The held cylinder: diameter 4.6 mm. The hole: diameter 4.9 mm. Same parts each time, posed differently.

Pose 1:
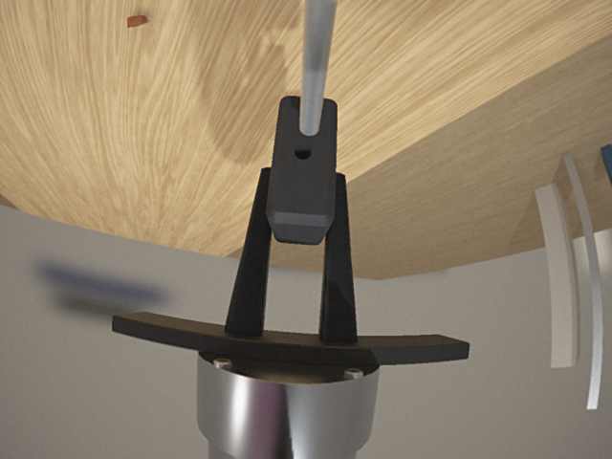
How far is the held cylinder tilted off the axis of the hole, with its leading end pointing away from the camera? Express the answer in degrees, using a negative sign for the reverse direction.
0.0
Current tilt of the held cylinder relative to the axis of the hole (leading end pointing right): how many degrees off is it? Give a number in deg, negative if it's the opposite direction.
0.0
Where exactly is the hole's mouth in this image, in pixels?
[302, 151]
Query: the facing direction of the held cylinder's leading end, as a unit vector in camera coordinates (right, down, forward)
[-0.02, 0.23, 0.97]

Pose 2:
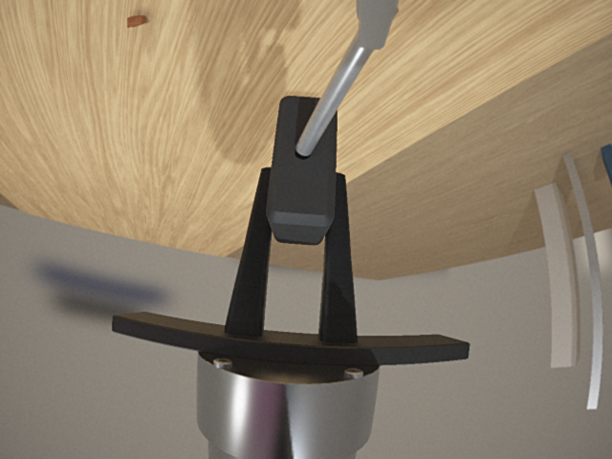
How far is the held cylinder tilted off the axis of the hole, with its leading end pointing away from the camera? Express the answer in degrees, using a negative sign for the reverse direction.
-12.8
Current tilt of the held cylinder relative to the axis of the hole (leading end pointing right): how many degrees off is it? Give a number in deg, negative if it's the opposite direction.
-16.9
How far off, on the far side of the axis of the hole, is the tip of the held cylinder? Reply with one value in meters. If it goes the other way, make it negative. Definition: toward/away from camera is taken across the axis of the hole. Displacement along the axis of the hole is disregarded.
0.0000
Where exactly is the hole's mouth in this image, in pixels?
[302, 151]
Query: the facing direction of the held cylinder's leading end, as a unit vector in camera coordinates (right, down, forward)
[-0.32, 0.40, 0.86]

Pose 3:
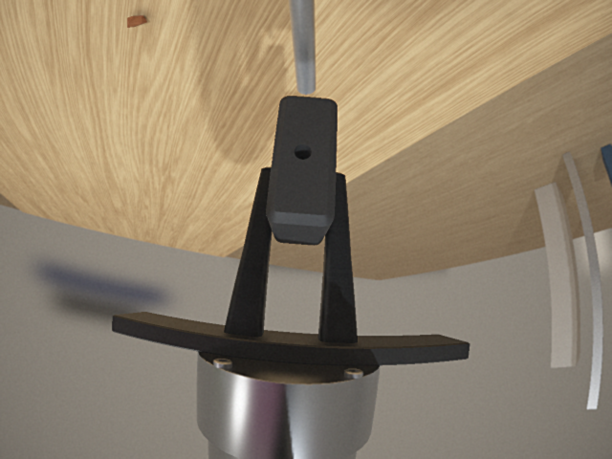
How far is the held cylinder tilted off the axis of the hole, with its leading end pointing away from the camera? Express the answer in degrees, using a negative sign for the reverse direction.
-3.8
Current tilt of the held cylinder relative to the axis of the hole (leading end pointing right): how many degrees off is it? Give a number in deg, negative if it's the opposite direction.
4.4
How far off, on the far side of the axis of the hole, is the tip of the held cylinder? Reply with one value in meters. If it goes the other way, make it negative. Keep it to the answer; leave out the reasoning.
0.0081
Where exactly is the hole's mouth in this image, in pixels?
[302, 151]
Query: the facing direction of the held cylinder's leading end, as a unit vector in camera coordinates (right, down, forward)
[0.05, 0.29, 0.95]

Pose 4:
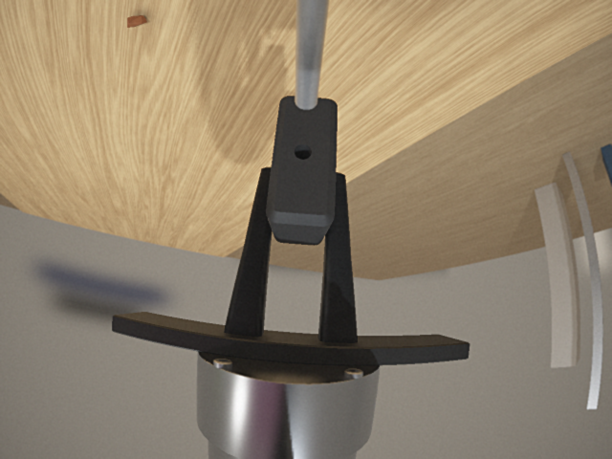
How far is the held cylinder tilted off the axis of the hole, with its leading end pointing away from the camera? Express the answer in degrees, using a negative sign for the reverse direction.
0.0
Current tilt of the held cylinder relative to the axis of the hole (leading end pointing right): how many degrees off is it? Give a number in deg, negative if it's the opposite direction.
0.0
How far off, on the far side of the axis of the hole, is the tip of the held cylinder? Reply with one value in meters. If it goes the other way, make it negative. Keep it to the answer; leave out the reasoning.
0.0000
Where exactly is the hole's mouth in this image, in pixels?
[302, 151]
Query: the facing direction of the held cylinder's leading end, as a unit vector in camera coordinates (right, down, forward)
[-0.02, 0.23, 0.97]

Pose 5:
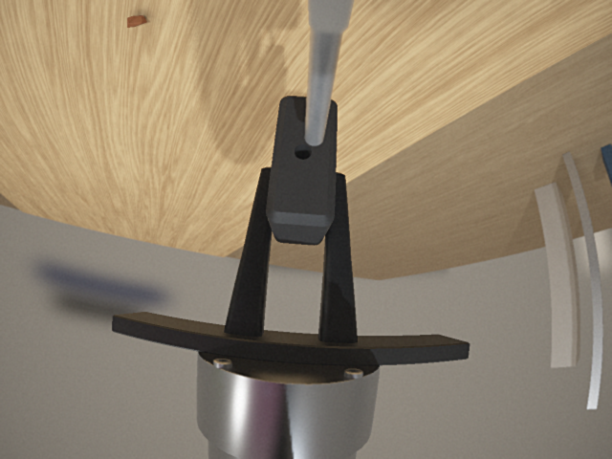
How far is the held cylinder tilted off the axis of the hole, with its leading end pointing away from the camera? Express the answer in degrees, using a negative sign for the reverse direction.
3.5
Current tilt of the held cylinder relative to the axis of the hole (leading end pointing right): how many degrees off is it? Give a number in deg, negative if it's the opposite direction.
0.4
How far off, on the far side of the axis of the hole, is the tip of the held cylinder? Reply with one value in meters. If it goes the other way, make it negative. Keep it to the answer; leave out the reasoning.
-0.0013
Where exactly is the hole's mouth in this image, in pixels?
[302, 151]
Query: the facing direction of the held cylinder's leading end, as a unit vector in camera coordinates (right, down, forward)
[-0.01, 0.17, 0.99]

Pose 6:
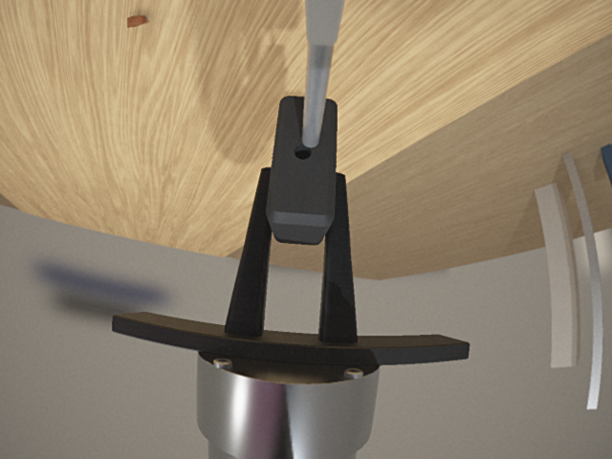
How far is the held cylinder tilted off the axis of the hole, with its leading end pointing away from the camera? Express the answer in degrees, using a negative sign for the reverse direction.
0.0
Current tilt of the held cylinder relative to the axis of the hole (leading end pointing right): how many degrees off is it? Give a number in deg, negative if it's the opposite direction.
0.0
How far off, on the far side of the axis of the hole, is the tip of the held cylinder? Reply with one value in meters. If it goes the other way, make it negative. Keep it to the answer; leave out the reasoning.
0.0023
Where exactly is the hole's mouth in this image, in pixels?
[302, 151]
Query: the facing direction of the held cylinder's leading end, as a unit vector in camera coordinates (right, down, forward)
[-0.02, 0.23, 0.97]

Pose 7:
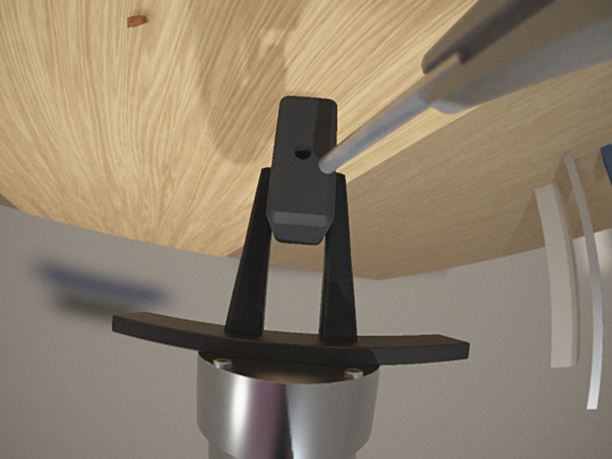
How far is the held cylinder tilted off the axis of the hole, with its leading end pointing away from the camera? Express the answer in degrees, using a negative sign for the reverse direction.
1.1
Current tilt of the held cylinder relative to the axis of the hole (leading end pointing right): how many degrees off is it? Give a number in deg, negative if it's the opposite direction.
-20.3
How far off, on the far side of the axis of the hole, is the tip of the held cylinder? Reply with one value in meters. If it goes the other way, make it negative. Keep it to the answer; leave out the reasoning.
-0.0056
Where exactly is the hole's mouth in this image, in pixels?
[302, 151]
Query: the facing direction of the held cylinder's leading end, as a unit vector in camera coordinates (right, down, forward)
[-0.36, 0.14, 0.92]

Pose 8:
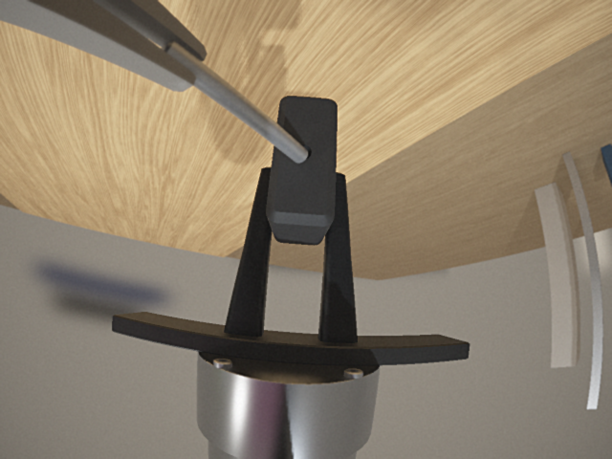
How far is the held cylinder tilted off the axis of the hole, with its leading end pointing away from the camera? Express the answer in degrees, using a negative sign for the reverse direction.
-2.2
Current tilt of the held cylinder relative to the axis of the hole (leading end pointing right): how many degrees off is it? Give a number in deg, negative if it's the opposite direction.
33.3
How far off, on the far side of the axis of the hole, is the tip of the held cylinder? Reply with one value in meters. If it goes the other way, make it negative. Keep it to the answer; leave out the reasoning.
-0.0020
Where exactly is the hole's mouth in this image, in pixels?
[302, 151]
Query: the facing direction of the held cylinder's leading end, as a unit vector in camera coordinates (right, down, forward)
[0.53, 0.25, 0.81]
